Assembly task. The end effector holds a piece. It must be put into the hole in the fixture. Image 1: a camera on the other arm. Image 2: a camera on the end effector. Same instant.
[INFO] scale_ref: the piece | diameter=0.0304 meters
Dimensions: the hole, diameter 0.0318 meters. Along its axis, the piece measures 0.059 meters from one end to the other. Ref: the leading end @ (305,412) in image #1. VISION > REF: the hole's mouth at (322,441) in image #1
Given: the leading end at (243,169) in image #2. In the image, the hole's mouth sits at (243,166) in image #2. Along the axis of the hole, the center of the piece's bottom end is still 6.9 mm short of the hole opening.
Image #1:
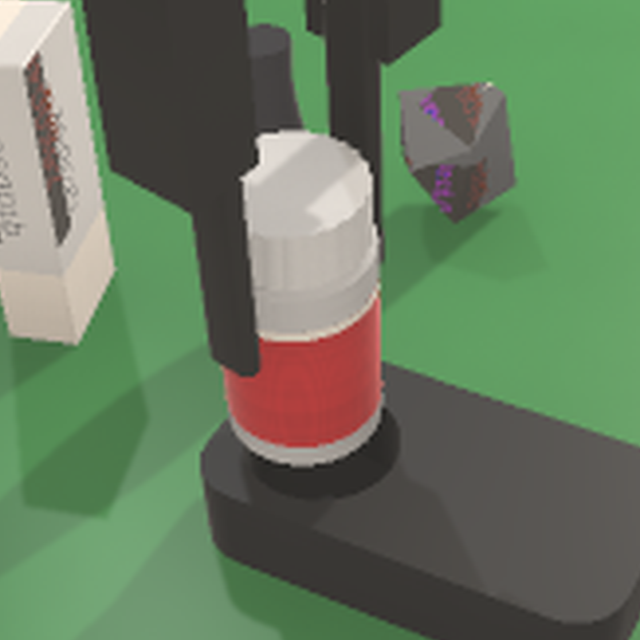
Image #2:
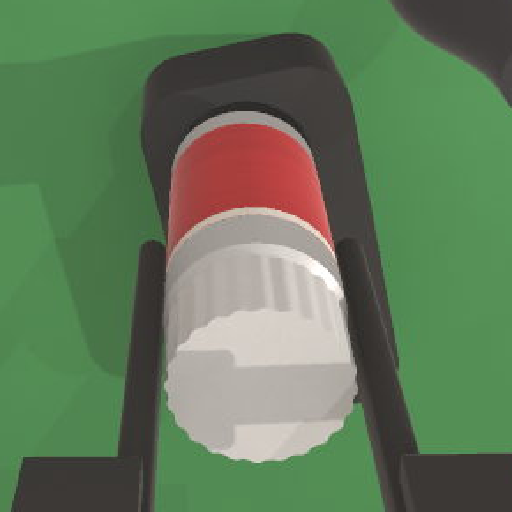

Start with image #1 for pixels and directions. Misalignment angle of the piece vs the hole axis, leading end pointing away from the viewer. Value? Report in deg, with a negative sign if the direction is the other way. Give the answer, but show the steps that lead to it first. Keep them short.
Leading end at (305,412)
50 mm back along its center line: (291,223)
If it were straight, that would be at (289,213)
The difference has a component of 9.7 px toward the viewer
At about 3.47 px/mm, that's 9.7 / 3.47 = 2.8 mm
Its rear end leans asin(2.8 / 50) = 3° that way, so its leading end points away from the viewer
So: 3
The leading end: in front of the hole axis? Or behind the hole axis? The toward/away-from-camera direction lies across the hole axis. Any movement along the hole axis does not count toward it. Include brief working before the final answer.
Image #1: leading end at (305,412), hole at (322,441)
Image #2: leading end at (243,169), hole at (243,166)
Let g be the gap along the axis, d the offset away from image #1's camera, and s the offset to the right in image #1
s ≈ -2.9 mm
In image #1 it looks 6.0 mm out along the axis: 0.69 g + 0.72 d = 6.0
In image #2 it looks 0.6 mm out along the axis: 0.5 g - 0.5 d + 0.71 s = 0.6
Solving: g = 7.0 mm, d = 1.7 mm
So: behind
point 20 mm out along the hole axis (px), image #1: (317,369)
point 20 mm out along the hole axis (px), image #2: (252,217)
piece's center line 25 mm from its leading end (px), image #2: (249,243)
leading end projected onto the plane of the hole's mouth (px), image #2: (240,153)
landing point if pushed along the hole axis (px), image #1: (307,436)
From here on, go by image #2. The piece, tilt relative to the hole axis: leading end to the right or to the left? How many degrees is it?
3 degrees right
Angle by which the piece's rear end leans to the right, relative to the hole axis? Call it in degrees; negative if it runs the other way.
-3
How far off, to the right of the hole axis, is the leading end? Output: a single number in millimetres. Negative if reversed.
-0.2
